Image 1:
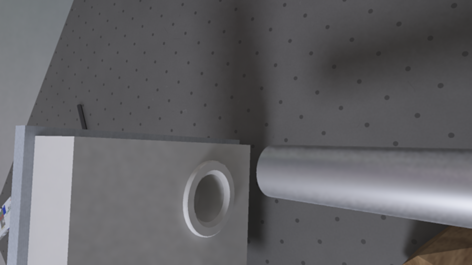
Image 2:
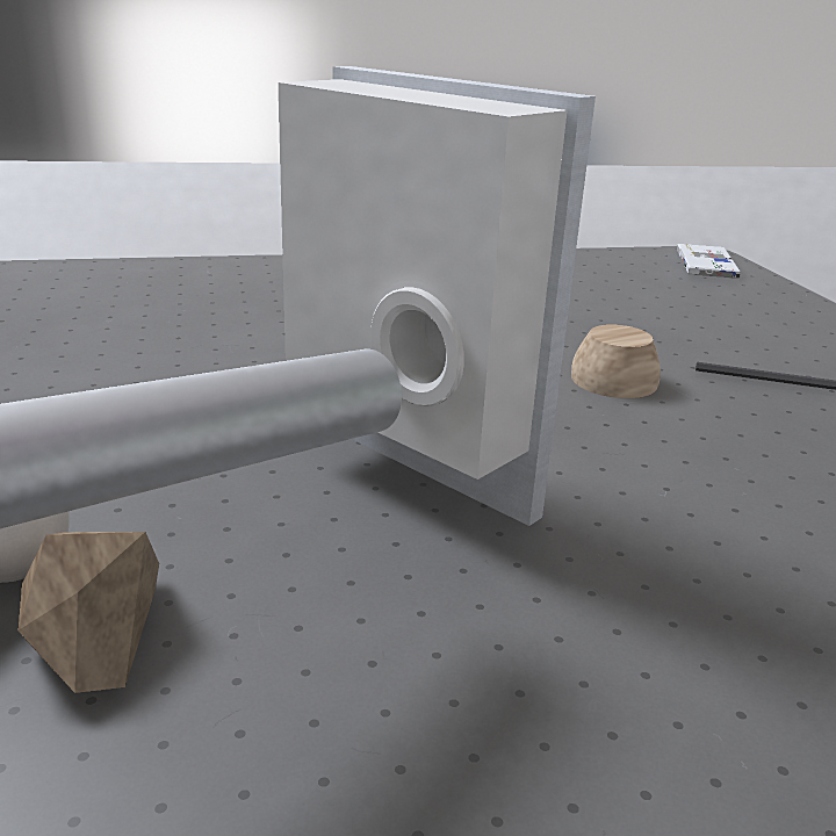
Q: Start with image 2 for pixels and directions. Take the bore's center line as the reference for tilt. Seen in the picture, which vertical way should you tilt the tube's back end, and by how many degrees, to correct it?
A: Down, 7°
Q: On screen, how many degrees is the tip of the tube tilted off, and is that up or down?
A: 7°, down
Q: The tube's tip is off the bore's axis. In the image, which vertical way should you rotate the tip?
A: Up
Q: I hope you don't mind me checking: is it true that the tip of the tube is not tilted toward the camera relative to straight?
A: Yes
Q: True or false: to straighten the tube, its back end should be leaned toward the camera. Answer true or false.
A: false
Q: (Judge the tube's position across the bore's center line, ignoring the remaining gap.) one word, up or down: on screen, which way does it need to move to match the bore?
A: up
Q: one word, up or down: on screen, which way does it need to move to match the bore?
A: up
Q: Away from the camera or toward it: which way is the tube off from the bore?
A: toward
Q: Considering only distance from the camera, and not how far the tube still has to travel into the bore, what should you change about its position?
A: Move it farther from the camera
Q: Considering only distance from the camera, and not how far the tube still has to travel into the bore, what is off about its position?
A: It is too close to the camera
